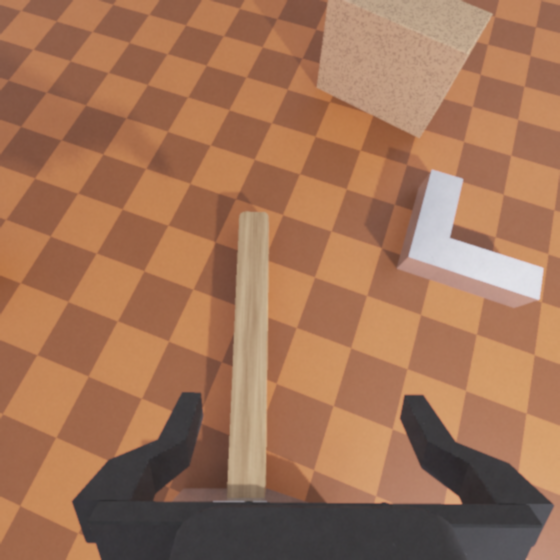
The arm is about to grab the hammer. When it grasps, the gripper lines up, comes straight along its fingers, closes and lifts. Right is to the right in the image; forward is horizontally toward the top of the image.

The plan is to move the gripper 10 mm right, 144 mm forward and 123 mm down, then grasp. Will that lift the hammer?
No

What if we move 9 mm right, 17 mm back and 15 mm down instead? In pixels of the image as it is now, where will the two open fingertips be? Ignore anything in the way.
[226, 444] and [413, 446]

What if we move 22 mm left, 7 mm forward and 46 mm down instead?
[182, 386] and [331, 388]

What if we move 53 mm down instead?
[223, 399] and [368, 400]

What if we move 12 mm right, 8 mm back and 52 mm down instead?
[244, 414] and [391, 416]
